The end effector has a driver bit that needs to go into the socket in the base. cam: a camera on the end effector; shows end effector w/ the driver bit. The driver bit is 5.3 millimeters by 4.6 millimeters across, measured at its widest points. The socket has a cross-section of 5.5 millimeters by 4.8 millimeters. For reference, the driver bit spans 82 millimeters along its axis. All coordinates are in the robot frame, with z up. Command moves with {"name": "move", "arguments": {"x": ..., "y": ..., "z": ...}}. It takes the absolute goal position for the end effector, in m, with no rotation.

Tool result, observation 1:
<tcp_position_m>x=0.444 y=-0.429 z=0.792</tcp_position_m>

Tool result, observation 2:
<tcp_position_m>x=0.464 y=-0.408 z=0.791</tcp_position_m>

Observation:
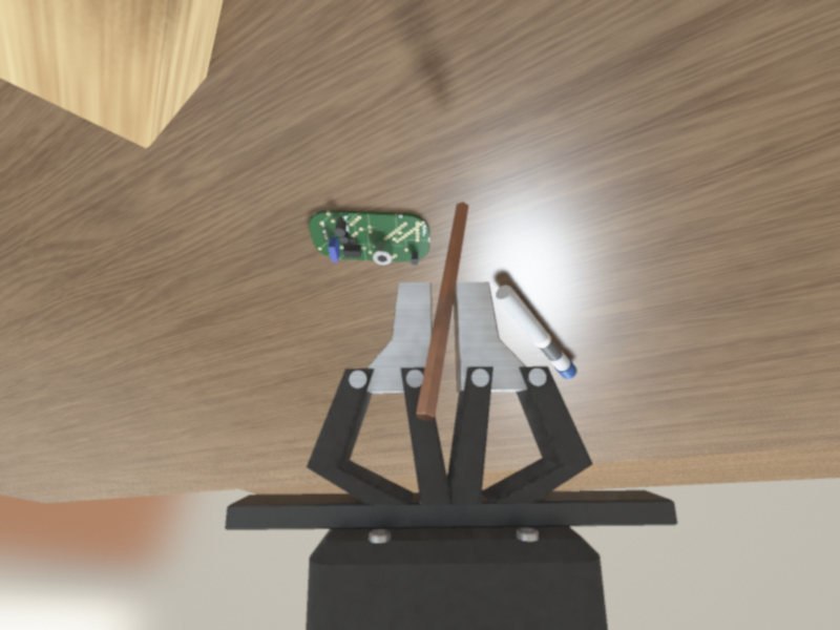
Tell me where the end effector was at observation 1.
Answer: x=0.444 y=-0.429 z=0.792
